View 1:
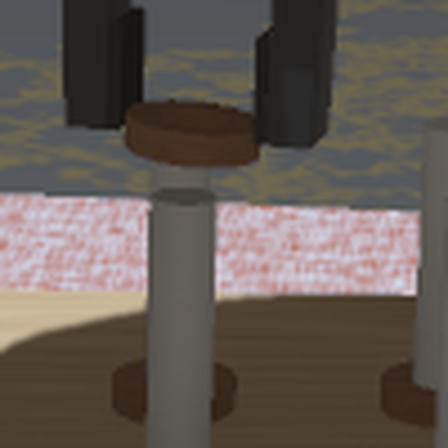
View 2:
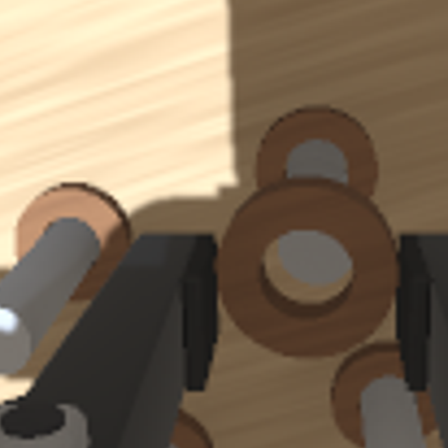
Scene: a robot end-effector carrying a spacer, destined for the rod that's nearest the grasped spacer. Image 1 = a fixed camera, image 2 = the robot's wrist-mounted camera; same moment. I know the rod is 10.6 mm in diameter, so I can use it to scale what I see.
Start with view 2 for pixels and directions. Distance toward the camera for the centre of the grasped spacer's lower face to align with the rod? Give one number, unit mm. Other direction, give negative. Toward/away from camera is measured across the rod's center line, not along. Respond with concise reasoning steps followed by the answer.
View 2: leading end at (309, 260), rod at (317, 247)
View 1: leading end at (191, 150), rod at (185, 196)
Let g be the gap along the axis, d the offset away from view 2's camera, and s the offset to the right in view 2
s ≈ -1.1 mm
In view 2 it looks 1.6 mm out along the axis: 0.29 g + 0.96 d + 0.01 s = 1.6
In view 1 it looks 7.4 mm out along the axis: 0.96 g + 0.27 d + 0.08 s = 7.4
Solving: g = 8.0 mm, d = -0.7 mm
Answer: -0.7

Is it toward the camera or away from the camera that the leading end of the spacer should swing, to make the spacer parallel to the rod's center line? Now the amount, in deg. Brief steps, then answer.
Leading end at (309, 260)
10 mm back along its center line: (303, 288)
If it were straight, that would be at (309, 286)
The difference has a component of 2.5 px away from the camera
At about 8.14 px/mm, that's 2.5 / 8.14 = 0.3 mm
Its tail end leans asin(0.3 / 10) = 2° that way, so its leading end points toward the camera
Answer: 2° away

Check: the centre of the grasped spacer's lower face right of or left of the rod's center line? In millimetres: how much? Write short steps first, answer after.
Leading end at (309, 260), rod at (317, 247)
Gap along the axis ≈ 8.0 mm
Pushed straight on, it lands at (309, 242)
Its miss has a component of 8.2 px left
Scale that way ≈ 7.5 px/mm
Offset = 8.2 / 7.5 = 1.1 mm
Answer: 1.1 mm left
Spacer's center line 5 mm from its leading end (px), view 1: (194, 120)
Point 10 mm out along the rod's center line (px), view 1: (186, 136)
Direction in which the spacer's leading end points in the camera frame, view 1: [-0.12, 0.97, 0.20]
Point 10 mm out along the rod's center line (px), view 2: (318, 270)
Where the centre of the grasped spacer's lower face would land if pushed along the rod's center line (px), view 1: (190, 197)
